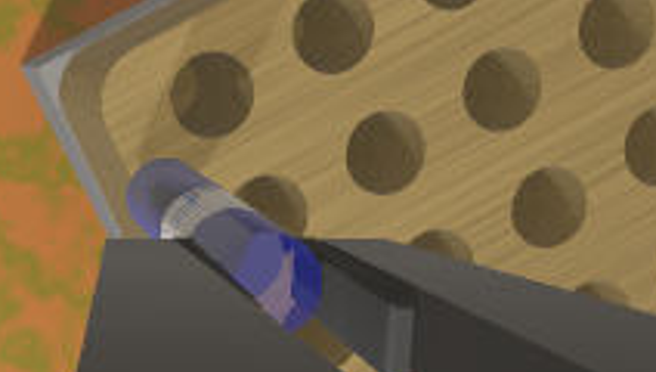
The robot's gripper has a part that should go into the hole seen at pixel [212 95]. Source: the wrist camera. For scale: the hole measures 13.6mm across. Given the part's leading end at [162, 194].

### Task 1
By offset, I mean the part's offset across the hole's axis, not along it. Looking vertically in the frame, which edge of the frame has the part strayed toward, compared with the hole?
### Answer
The bottom edge
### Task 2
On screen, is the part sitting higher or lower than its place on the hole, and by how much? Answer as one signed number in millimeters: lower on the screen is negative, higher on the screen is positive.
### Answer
-16.7 mm
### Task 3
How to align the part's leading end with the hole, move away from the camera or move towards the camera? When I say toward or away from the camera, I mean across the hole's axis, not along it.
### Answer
Away
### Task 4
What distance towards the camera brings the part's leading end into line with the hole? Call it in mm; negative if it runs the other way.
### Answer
-4.6
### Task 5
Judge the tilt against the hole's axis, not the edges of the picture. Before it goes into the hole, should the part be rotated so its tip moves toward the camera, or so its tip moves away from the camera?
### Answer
It should be rotated so its tip moves toward the camera.
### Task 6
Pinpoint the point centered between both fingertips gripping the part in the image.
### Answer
[240, 267]
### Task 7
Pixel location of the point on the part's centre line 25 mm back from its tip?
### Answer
[200, 227]
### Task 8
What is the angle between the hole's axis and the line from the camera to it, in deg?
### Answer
22
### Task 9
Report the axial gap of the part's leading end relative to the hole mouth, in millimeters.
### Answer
4.4
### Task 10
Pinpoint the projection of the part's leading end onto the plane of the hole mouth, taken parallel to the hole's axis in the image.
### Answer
[153, 190]
